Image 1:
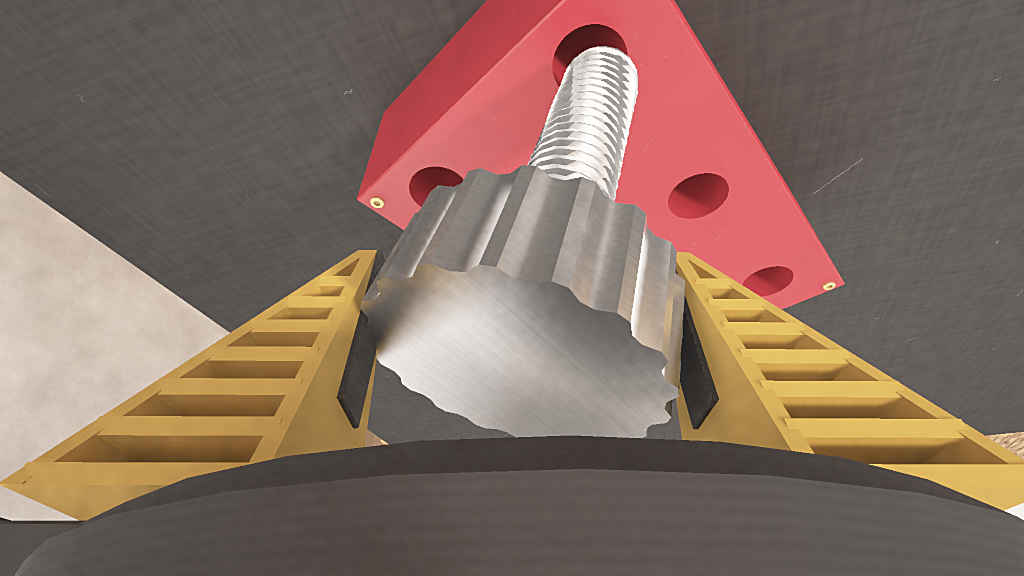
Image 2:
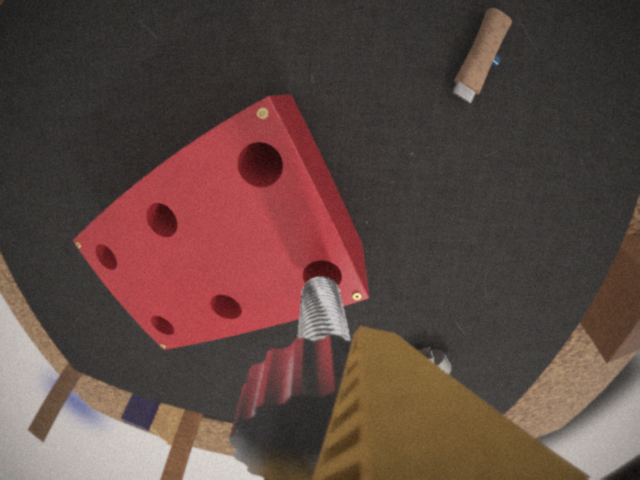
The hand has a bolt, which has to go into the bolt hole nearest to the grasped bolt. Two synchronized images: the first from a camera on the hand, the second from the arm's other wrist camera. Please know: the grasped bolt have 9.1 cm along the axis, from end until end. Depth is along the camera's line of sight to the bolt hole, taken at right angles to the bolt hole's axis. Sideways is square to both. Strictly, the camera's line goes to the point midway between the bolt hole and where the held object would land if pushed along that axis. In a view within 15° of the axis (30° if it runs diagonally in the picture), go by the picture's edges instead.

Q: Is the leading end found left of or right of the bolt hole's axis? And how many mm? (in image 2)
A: 0.1 mm left

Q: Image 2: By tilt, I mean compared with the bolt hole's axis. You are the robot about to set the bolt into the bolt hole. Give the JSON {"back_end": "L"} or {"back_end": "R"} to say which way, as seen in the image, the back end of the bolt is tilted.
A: {"back_end": "R"}

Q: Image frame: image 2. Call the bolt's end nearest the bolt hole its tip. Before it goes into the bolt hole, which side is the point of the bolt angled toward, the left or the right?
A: It's angled toward the left.

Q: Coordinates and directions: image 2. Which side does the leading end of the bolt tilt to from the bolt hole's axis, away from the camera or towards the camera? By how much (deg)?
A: 15° away

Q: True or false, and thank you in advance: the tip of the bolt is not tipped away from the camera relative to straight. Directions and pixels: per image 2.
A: False

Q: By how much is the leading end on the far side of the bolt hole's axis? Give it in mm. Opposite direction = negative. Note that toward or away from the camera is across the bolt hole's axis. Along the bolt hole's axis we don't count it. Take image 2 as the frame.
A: 1.9
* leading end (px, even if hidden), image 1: (601, 82)
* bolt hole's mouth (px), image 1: (589, 63)
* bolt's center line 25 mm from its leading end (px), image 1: (585, 134)
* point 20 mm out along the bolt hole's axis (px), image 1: (598, 100)
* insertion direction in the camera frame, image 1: [0.00, -0.78, 0.63]
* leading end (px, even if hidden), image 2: (320, 293)
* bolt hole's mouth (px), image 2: (322, 276)
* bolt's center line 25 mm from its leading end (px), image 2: (322, 319)
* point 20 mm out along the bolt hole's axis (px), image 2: (320, 302)
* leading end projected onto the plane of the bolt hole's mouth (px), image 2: (321, 279)
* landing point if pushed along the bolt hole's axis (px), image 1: (596, 62)

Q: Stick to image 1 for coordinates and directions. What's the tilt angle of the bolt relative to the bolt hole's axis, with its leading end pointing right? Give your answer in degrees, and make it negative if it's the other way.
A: 15
